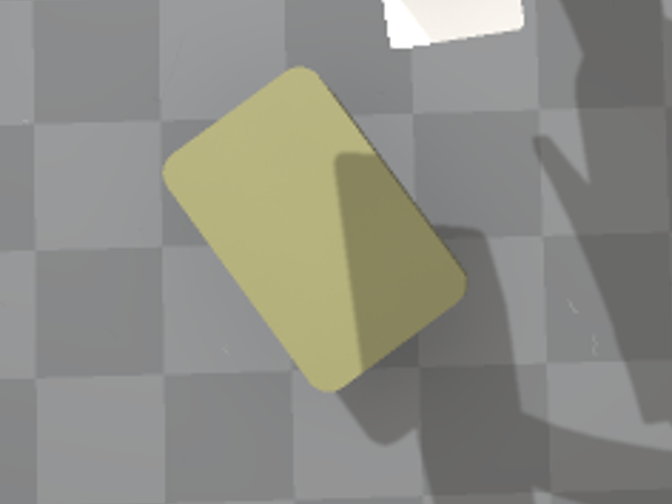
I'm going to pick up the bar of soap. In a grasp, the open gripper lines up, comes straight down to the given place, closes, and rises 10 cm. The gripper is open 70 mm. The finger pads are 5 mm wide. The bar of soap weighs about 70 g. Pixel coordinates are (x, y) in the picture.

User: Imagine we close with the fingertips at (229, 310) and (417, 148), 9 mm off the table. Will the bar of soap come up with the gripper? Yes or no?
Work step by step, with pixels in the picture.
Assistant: Way in: clear.
The fingers overlap it by 14 mm from their tips.
Width at the pads: 50 mm
Once gripped, the pads press on it about 5° from head-on.
Weight: about 70 g
Center of mass: (322, 229), 1 mm horizontally from the middle of where it's gripped
The pads can hold that.
Answer: Yes
